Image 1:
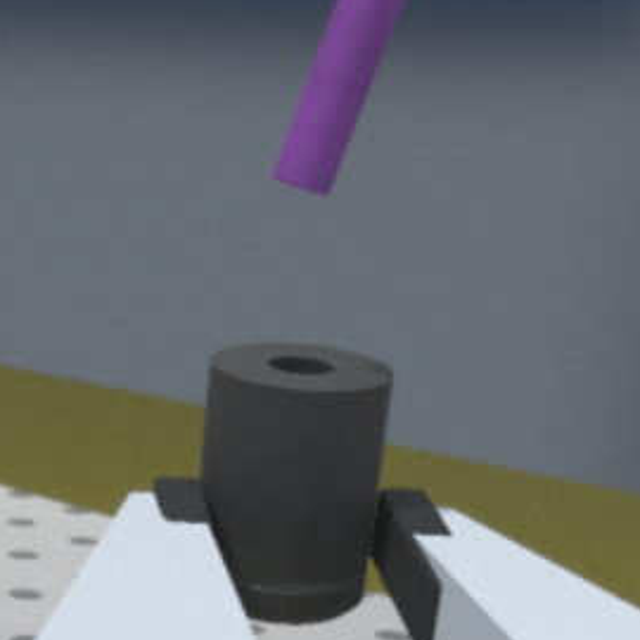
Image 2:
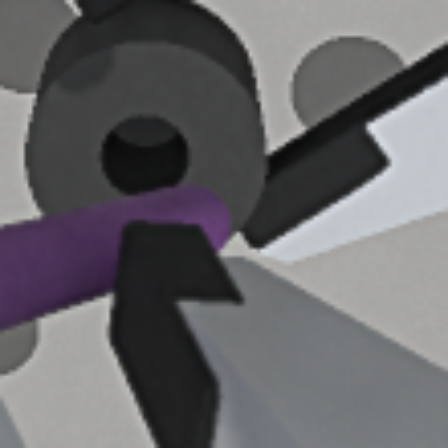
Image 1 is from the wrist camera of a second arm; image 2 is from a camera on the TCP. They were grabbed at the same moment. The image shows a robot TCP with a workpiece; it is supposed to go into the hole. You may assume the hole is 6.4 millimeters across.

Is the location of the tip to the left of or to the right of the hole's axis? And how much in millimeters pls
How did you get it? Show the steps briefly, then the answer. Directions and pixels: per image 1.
Tip at (299, 188), hole at (301, 365)
Gap along the axis ≈ 17.2 mm
Pushed straight in, it lands at (279, 370)
Its miss has a component of 20.6 px left
Scale that way ≈ 10.67 px/mm
Offset = 20.6 / 10.67 = 1.9 mm
So: left, 1.9 mm

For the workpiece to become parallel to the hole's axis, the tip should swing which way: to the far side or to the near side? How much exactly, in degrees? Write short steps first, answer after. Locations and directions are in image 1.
If it were straight, the workpiece would be seen about 82° from end-on
It's seen about 92° from end-on
Its rear end leans 92 - 82 = 10° to the far side, so its tip points to the near side
So: far side, 10°

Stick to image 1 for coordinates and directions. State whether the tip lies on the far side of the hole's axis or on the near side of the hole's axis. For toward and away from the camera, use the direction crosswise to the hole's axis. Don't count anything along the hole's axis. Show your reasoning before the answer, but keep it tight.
Image 1: tip at (299, 188), hole at (301, 365)
Image 2: tip at (190, 224), hole at (144, 157)
Let g be the gap along the axis, d the offset away from image 1's camera, and s the offset to the right in image 1
s ≈ -1.9 mm
In image 1 it looks 16.0 mm out along the axis: 0.97 g + 0.25 d = 16.0
In image 2 it looks 3.2 mm across the axis (right is positive): -0.9 d - 0.44 s = 3.2
Solving: g = 17.2 mm, d = -2.6 mm
So: near side

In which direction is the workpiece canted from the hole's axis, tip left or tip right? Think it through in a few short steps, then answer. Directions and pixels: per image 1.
Tip at (299, 188)
10 mm back along its center line: (340, 80)
If it were straight, that would be at (311, 74)
The difference has a component of 29.2 px right
At about 11.49 px/mm, that's 29.2 / 11.49 = 2.5 mm
Its rear end leans asin(2.5 / 10) = 14° that way, so its tip points left
So: left
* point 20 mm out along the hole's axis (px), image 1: (324, 154)
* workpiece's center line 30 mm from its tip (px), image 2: (52, 263)
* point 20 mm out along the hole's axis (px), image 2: (142, 223)
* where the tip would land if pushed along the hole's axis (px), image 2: (188, 166)
